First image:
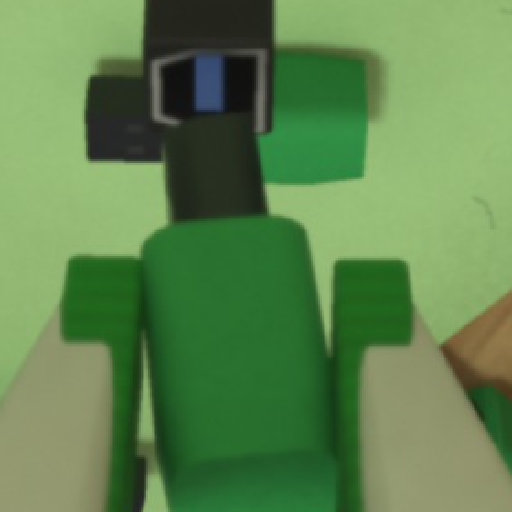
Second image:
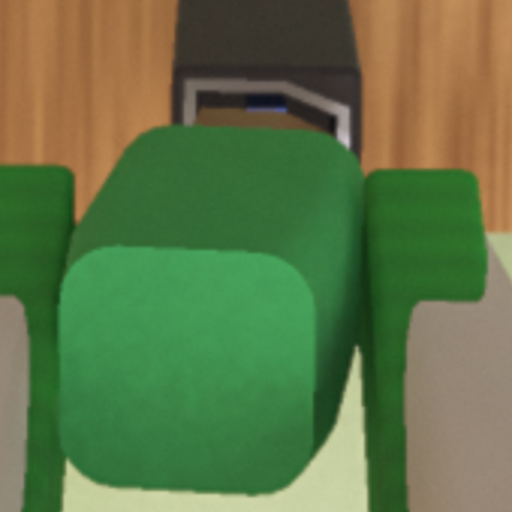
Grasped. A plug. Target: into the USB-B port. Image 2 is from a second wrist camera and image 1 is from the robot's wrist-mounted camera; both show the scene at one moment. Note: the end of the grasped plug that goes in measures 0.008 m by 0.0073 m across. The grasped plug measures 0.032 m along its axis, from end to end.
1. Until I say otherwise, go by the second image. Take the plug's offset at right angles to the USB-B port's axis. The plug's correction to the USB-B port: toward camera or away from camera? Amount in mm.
Away from camera, 0.7 mm.

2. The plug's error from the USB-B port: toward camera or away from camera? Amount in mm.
Toward camera, 0.7 mm.

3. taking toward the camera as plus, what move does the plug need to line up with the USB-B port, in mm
-0.7 mm

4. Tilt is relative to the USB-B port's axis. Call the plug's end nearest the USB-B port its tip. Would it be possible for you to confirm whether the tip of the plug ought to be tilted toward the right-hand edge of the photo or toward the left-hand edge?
It ought to be tilted toward the left-hand edge.

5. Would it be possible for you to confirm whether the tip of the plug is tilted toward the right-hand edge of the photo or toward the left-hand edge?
It is tilted toward the right-hand edge.
